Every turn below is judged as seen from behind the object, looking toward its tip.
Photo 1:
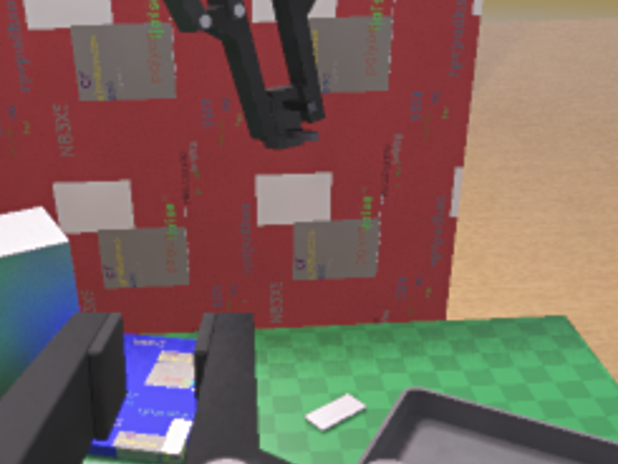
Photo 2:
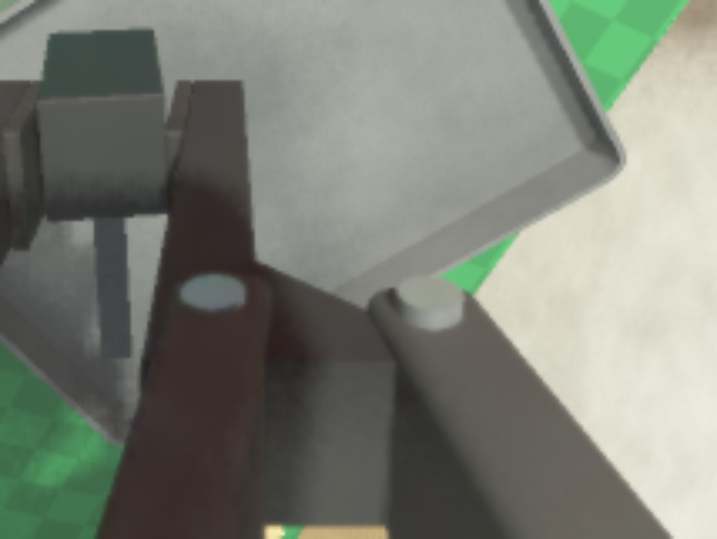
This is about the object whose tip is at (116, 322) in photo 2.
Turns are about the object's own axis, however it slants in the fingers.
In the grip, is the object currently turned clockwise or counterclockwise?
Counterclockwise
